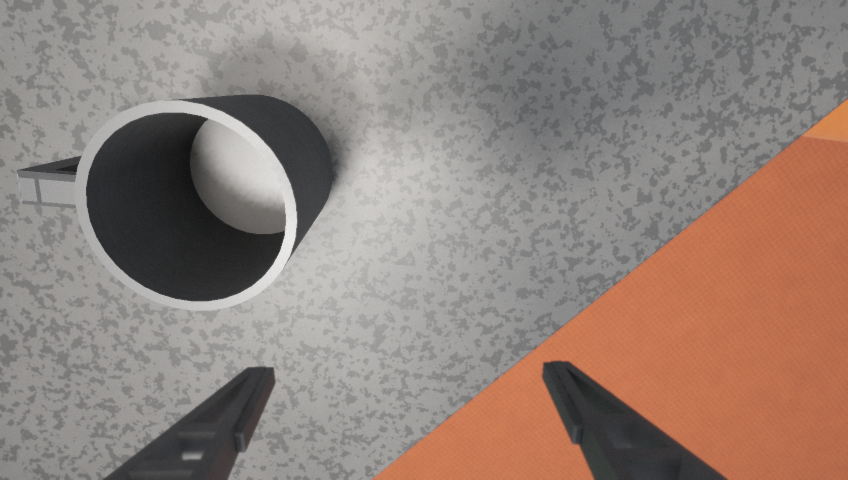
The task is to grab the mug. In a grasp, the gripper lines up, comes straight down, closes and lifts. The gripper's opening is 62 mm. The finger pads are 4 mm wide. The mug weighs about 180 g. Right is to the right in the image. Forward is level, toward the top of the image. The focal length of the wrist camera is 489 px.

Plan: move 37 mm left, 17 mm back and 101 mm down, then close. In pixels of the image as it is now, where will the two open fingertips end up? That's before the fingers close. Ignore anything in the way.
(251, 278) and (394, 276)

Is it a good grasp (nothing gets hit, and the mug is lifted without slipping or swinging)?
No.

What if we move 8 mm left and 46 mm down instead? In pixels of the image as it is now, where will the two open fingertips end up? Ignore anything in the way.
(285, 293) and (479, 291)

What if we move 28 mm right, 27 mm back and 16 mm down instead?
(398, 423) and (616, 418)

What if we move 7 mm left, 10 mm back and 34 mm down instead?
(282, 341) and (486, 337)
